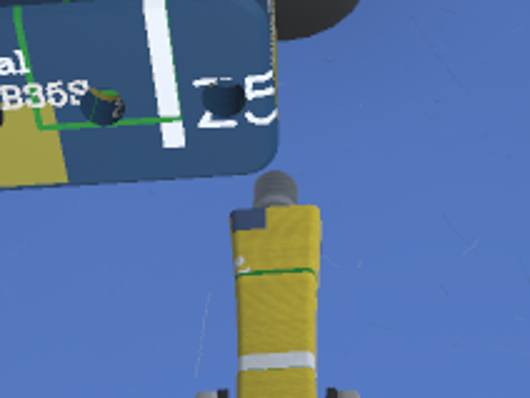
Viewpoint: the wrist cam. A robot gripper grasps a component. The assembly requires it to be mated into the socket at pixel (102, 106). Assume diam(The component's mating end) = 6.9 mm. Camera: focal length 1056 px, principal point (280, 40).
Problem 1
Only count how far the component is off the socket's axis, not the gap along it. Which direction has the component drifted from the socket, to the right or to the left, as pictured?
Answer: It has drifted to the right.
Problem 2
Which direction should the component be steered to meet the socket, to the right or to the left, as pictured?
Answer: It should be steered to the left.
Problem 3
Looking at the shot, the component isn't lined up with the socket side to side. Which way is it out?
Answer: Right
